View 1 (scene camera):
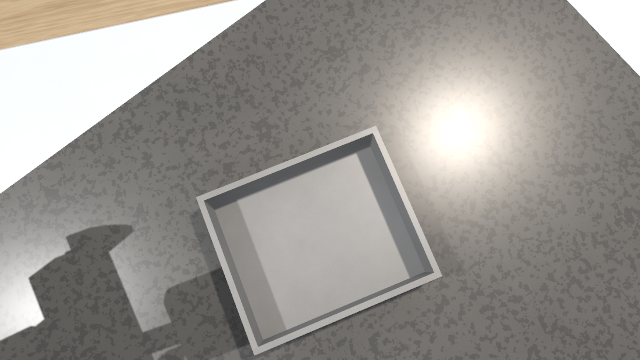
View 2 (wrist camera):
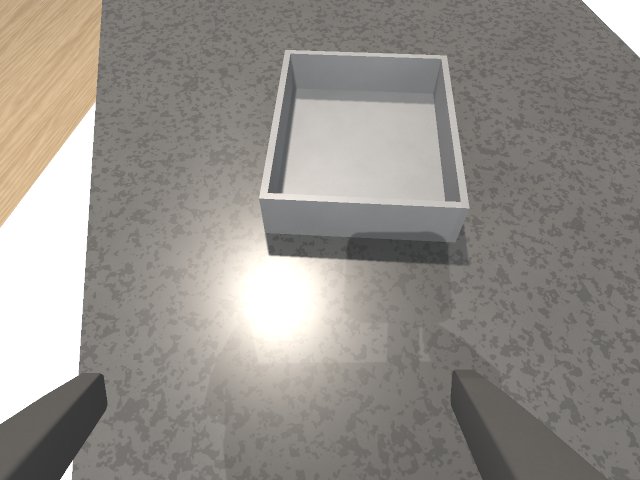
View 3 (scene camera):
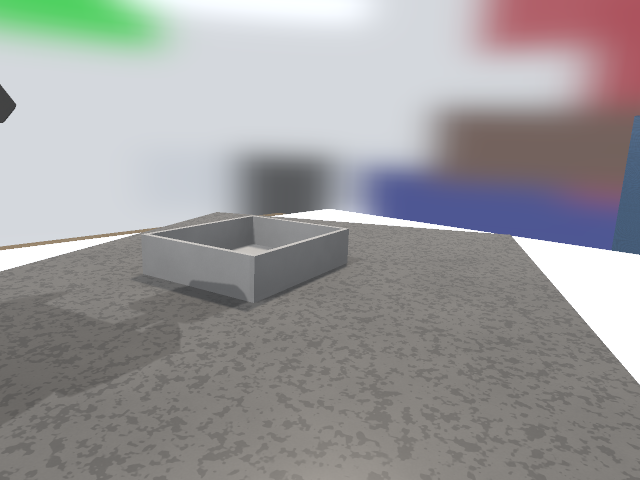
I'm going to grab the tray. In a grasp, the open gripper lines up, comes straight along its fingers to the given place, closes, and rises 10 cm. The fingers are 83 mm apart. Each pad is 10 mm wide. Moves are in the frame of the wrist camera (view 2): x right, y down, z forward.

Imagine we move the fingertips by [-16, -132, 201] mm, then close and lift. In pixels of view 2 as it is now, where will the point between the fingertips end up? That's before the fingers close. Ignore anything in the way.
[280, 95]

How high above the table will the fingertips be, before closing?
17 mm

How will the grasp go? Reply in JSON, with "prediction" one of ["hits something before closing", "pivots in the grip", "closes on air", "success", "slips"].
{"prediction": "success"}
